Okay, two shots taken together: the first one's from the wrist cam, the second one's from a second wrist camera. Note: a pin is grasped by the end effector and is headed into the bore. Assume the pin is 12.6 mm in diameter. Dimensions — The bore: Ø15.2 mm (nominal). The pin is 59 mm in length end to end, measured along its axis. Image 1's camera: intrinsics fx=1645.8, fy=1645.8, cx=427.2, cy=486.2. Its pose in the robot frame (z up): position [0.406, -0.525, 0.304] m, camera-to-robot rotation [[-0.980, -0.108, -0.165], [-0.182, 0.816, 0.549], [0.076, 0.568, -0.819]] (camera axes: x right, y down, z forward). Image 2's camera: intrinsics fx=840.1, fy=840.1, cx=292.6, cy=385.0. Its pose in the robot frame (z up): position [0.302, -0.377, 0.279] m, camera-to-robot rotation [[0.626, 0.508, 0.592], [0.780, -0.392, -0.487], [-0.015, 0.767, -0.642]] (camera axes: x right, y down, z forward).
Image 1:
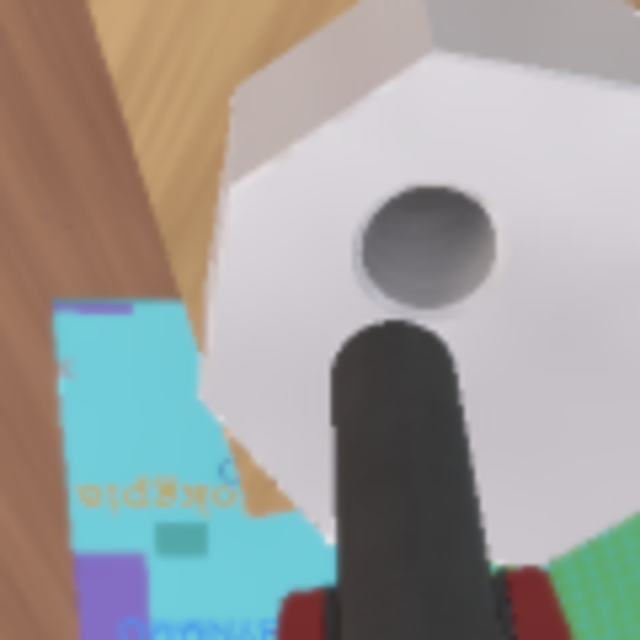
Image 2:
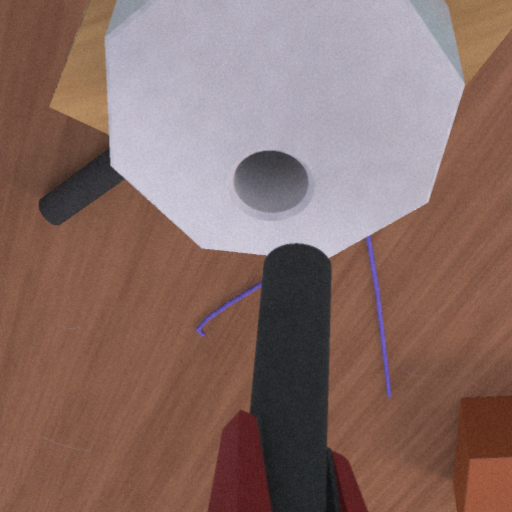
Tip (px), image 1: (393, 377)
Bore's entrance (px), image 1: (430, 253)
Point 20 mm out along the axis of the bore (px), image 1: (445, 343)
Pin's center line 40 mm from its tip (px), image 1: (417, 610)
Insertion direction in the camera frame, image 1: [-0.08, -0.57, 0.82]
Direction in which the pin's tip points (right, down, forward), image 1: [-0.06, -0.52, 0.85]
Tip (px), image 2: (297, 268)
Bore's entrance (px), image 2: (270, 186)
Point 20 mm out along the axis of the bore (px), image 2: (267, 252)
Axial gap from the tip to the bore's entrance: 22.3 mm
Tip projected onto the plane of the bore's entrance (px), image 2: (298, 193)
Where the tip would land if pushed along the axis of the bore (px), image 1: (382, 274)
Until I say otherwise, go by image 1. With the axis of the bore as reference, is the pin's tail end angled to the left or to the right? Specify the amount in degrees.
0 degrees
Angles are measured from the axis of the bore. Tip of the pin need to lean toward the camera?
Yes
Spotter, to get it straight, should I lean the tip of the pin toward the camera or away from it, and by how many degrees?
Toward the camera, 4°
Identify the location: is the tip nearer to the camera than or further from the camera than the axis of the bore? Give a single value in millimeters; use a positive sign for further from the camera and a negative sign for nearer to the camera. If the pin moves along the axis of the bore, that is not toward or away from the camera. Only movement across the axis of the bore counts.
1.7
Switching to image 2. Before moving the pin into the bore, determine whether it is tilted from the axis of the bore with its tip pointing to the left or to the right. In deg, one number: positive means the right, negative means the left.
2
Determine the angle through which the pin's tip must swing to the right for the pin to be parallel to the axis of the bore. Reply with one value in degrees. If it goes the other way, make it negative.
-2
